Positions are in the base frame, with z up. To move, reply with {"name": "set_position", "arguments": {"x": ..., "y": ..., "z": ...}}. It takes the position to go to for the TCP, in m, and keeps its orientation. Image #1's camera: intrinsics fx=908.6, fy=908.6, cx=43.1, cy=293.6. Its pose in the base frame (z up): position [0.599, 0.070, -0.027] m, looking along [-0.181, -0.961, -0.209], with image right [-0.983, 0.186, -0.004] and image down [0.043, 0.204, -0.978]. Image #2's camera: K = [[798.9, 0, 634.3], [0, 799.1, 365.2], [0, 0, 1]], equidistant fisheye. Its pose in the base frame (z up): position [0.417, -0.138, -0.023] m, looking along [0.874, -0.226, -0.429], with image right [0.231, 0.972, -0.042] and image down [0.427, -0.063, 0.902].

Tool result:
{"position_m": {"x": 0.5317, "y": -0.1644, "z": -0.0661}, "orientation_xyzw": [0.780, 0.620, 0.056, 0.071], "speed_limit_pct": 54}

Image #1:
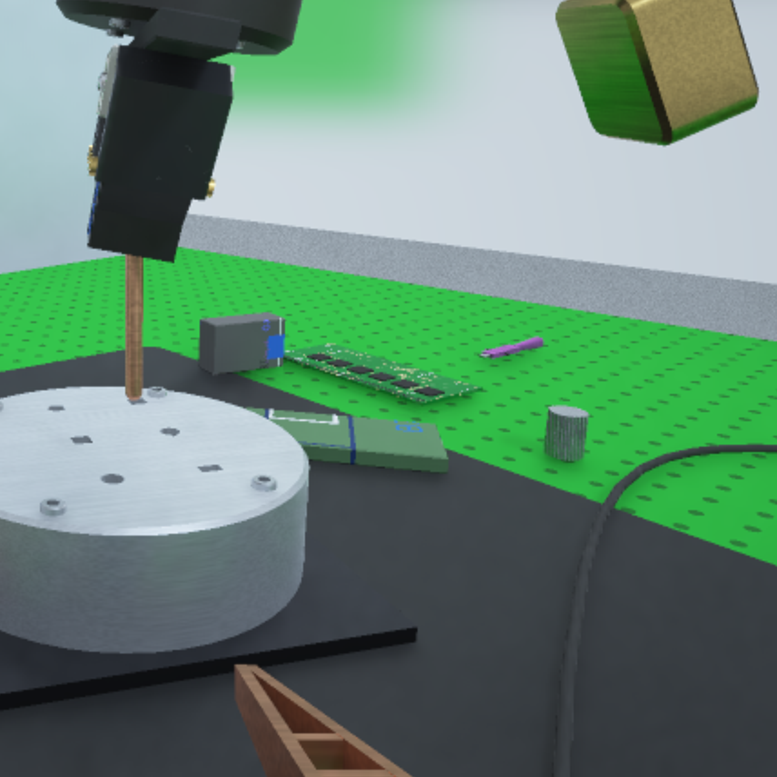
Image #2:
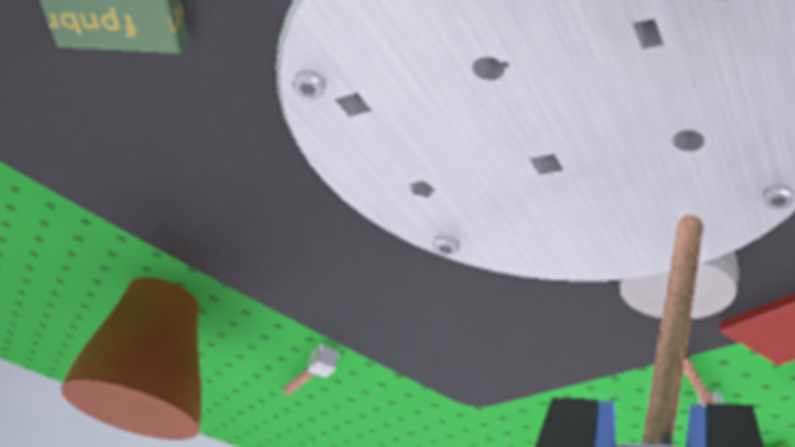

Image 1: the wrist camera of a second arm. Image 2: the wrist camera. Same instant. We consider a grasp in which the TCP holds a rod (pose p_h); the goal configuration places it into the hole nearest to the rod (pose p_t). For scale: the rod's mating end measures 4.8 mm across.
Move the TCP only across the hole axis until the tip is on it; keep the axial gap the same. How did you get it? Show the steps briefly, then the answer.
Now at {"x": 0.5317, "y": -0.1644, "z": -0.0661}
Move by {"x": 0.0053, "y": -0.0016, "z": 0.0000}
x: 0.5317 + 0.0053 = 0.5370
y: -0.1644 - 0.0016 = -0.1660
z: -0.0661 + 0.0000 = -0.0661
=> {"name": "set_position", "arguments": {"x": 0.5370, "y": -0.1660, "z": -0.0661}}
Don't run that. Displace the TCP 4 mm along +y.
{"name": "set_position", "arguments": {"x": 0.5317, "y": -0.1604, "z": -0.0661}}
